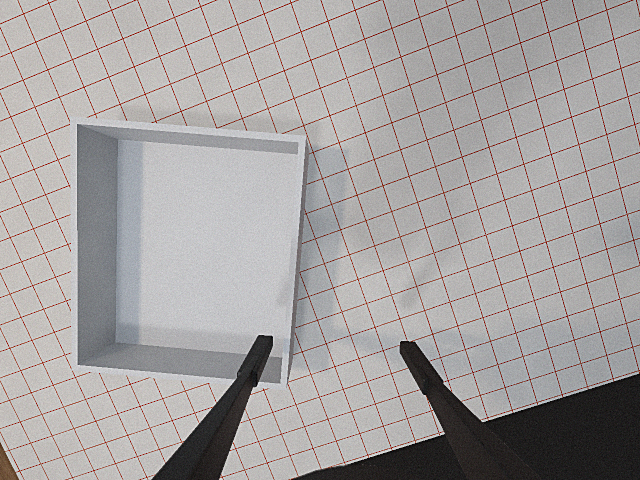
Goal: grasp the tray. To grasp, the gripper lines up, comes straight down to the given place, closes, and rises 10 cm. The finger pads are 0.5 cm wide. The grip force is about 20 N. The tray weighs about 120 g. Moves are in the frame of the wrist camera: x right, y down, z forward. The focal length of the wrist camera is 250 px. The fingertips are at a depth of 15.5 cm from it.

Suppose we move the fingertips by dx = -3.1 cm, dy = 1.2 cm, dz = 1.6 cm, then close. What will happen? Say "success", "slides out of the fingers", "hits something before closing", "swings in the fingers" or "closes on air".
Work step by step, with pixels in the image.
Open fingertips: [232, 350] and [346, 355]
Their height above the table: 1.8 cm
Way in: clear.
The fingers overlap it by 1.4 cm from their tips.
Width at the pads: 0.3 cm
Once gripped, the pads press on it head-on.
Weight: about 120 g
Center of mass: [200, 253], 9.0 cm horizontally from the middle of where it's gripped
The pads can hold that.
Answer: success
